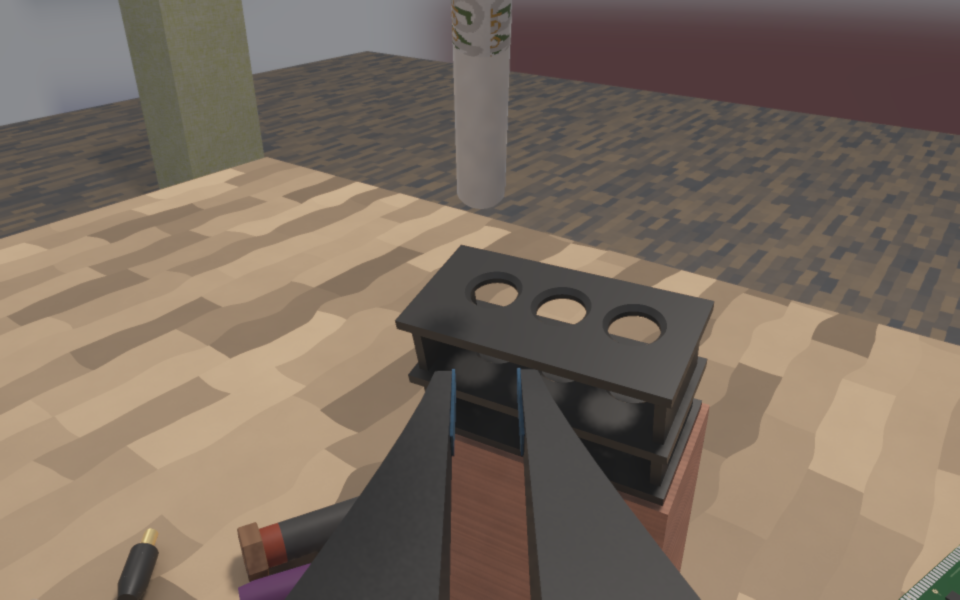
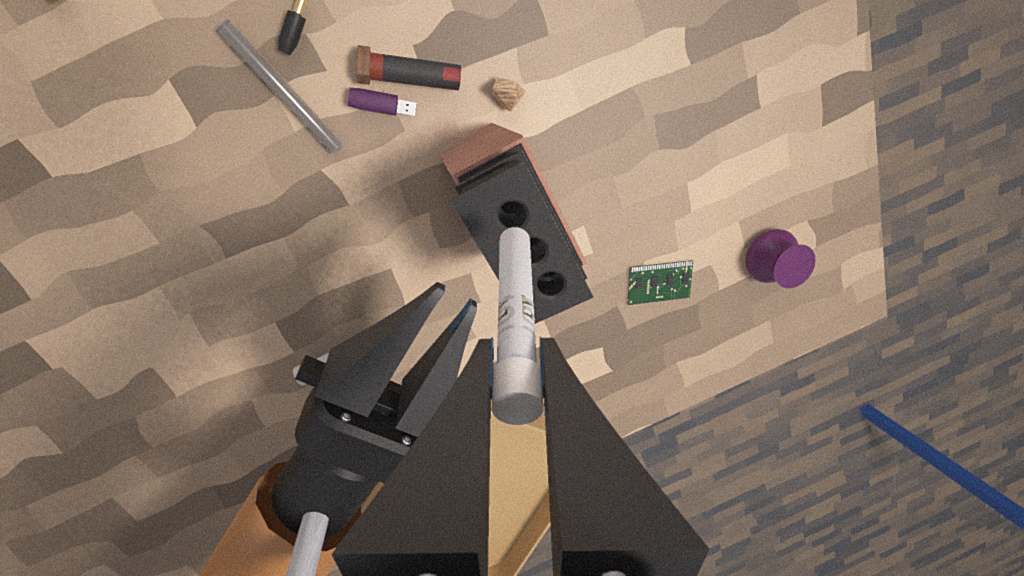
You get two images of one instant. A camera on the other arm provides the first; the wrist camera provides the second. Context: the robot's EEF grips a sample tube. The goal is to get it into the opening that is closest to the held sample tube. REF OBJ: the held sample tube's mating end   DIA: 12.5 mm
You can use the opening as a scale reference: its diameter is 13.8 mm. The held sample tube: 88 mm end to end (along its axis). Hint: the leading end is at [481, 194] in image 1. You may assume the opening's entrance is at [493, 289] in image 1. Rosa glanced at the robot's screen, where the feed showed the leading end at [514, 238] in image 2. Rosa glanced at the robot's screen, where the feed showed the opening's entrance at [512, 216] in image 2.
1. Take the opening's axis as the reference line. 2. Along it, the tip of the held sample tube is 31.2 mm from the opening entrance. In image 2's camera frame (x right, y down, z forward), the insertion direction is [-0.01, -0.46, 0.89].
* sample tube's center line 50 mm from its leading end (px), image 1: [481, 13]
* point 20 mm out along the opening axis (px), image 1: [486, 232]
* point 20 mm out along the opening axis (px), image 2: [513, 231]
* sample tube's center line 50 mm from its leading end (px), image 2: [516, 319]
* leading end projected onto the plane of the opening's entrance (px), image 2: [513, 213]
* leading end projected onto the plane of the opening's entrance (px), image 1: [492, 286]
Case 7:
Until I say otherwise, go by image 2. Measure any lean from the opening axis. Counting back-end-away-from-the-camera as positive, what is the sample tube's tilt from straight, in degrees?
12 degrees
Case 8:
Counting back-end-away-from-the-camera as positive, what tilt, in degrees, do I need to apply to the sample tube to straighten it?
-12 degrees
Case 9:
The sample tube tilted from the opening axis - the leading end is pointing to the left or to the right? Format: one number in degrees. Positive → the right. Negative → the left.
1
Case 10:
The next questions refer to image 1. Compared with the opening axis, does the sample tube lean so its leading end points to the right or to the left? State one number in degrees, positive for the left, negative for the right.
6
